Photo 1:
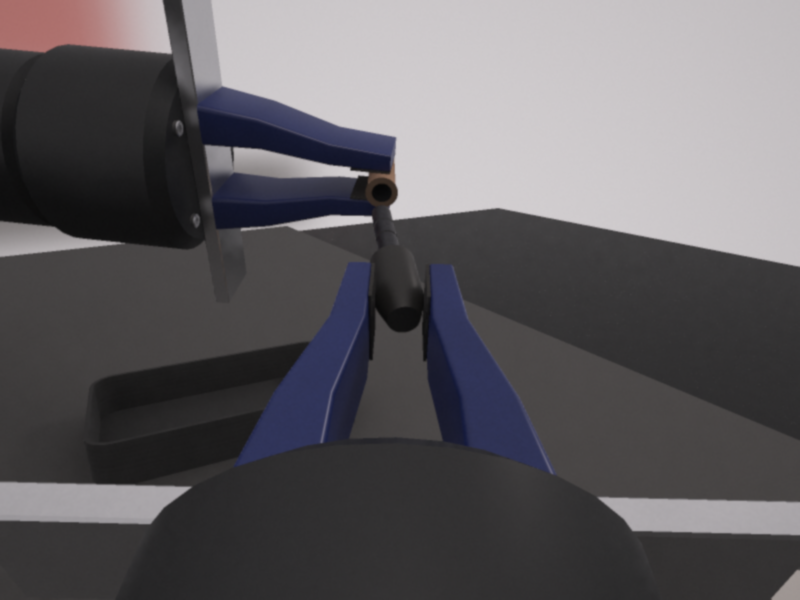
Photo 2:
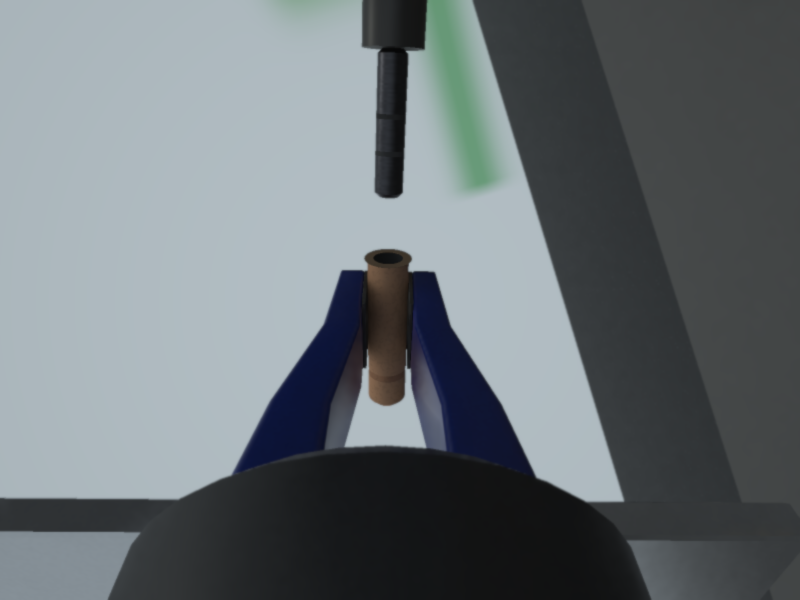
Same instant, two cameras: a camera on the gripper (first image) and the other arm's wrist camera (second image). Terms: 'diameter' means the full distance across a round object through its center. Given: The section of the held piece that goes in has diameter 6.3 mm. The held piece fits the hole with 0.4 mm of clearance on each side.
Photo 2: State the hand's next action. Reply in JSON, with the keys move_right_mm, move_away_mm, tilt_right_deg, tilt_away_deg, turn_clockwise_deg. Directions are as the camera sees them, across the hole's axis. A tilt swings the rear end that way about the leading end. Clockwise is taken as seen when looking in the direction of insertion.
{"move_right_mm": 0.1, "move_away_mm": 0.3, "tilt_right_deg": -1, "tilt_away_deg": -6, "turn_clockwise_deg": 0}
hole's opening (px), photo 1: x=381, y=192
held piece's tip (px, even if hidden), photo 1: x=380, y=212
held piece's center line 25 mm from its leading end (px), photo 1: x=389, y=254
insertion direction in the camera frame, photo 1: [-0.03, -0.59, 0.80]
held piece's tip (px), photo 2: x=388, y=196
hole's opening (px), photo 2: x=388, y=258
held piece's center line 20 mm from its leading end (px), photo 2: x=391, y=101
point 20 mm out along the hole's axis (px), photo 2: x=388, y=174
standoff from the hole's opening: 15 mm
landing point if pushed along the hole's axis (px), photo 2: x=387, y=258
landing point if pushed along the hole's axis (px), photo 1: x=381, y=192

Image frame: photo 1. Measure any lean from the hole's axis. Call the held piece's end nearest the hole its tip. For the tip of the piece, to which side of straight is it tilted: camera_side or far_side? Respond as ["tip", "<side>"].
["tip", "camera_side"]

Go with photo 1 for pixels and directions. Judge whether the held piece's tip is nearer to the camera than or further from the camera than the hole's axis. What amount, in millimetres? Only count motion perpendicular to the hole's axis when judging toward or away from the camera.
0 mm

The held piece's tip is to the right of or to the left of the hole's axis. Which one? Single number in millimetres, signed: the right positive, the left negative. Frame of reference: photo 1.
0
